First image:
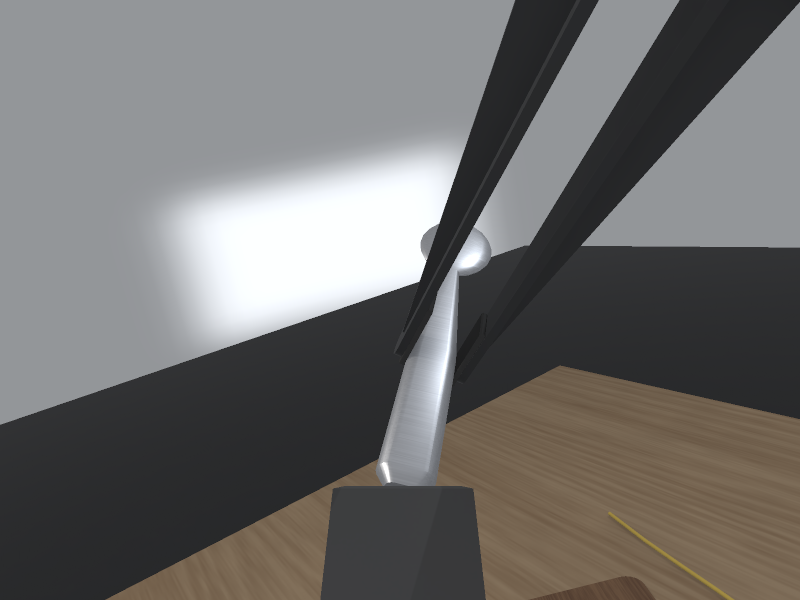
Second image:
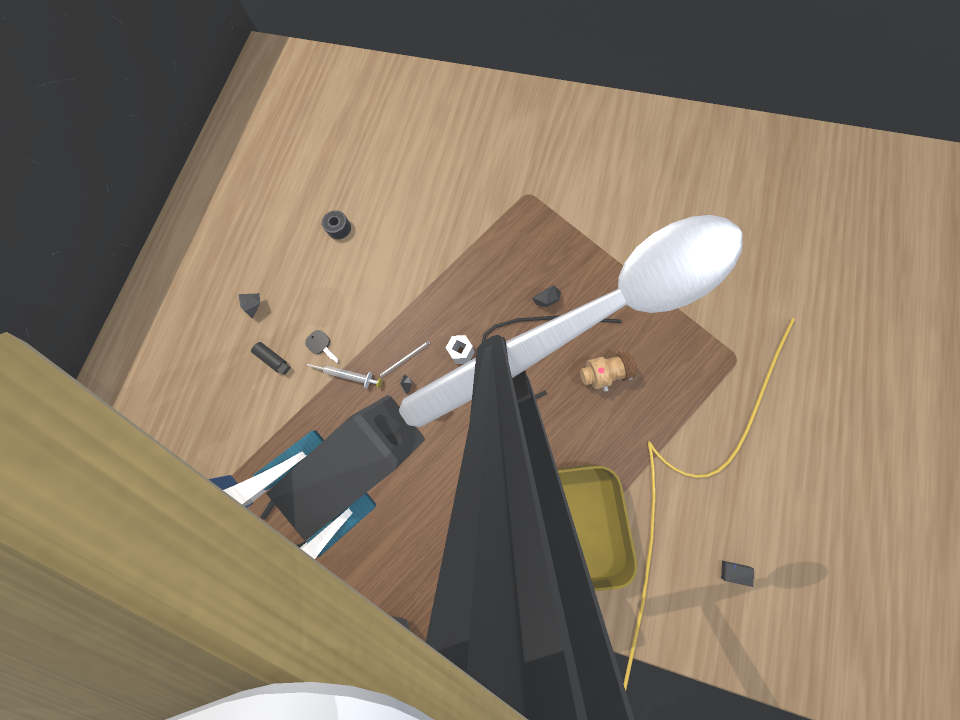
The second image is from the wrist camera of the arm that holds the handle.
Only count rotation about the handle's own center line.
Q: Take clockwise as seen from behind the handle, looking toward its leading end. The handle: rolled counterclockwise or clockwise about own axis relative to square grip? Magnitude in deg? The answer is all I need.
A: clockwise, 14°

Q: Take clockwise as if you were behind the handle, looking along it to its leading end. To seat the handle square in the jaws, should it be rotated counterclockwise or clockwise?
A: counterclockwise

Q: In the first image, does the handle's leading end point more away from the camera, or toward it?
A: toward

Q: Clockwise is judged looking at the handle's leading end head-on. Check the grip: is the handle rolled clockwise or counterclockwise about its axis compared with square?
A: counterclockwise

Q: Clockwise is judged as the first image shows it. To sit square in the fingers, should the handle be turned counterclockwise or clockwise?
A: clockwise
